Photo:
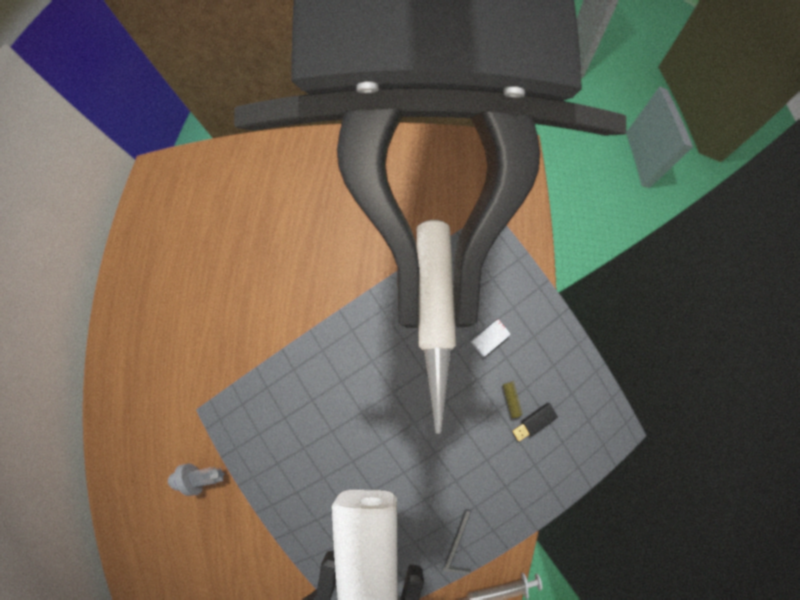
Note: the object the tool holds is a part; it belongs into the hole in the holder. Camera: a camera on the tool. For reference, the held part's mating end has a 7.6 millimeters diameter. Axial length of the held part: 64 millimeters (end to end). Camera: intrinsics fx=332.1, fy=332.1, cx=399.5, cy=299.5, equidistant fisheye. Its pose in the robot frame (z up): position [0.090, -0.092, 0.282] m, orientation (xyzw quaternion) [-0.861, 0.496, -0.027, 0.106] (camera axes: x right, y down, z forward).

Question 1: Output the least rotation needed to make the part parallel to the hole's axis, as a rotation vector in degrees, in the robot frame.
[0, 0, 0]
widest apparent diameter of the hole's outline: 24 px
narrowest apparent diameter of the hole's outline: 8 px

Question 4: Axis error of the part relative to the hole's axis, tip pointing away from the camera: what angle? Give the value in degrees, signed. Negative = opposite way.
0
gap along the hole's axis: 28 mm
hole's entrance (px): (371, 501)

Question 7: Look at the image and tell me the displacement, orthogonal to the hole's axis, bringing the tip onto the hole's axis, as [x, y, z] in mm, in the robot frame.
[-11.9, 18.5, -17.6]
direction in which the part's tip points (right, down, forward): [0.00, 0.97, -0.25]

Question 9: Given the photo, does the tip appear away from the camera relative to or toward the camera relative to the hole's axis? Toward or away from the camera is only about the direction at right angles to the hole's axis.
toward

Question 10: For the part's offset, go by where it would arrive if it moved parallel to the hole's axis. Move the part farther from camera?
Yes
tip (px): (438, 433)

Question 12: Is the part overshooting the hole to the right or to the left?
right
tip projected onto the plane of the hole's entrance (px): (437, 521)
